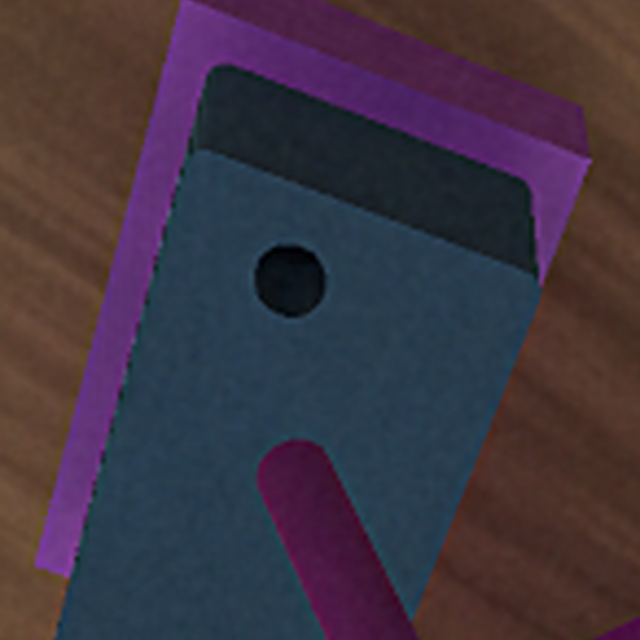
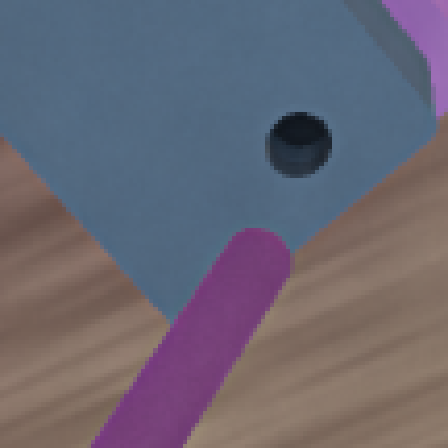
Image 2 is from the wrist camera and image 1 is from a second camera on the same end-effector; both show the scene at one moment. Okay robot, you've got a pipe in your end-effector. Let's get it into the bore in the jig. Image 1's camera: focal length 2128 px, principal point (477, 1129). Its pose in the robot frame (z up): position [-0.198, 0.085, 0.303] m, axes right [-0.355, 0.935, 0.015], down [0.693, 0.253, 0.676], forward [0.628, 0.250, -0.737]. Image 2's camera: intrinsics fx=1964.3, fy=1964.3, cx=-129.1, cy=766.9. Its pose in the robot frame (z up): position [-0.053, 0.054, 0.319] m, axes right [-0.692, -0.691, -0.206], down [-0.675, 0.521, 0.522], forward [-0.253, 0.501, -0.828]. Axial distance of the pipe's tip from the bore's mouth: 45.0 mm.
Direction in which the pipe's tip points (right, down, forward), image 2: [0.44, -0.65, 0.62]
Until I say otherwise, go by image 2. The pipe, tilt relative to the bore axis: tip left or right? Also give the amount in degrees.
Right, 14.6°
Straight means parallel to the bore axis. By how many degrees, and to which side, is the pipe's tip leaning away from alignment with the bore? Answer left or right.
14.6 degrees, right
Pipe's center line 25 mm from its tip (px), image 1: (364, 621)
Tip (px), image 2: (258, 260)
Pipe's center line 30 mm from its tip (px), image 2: (165, 403)
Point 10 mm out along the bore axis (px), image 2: (296, 166)
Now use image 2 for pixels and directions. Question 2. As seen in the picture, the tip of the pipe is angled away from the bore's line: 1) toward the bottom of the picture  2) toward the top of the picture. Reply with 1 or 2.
2
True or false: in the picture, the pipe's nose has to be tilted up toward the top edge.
False
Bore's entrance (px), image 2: (298, 145)
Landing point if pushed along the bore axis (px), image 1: (312, 300)
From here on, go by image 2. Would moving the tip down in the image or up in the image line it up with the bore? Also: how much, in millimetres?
Up, 1.3 mm
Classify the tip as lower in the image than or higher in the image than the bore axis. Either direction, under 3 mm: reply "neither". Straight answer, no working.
neither
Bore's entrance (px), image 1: (290, 281)
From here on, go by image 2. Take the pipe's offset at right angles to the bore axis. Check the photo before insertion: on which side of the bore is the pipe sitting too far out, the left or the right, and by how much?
The left, 3.1 mm
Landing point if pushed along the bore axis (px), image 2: (273, 154)
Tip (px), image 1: (293, 474)
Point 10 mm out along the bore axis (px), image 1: (285, 315)
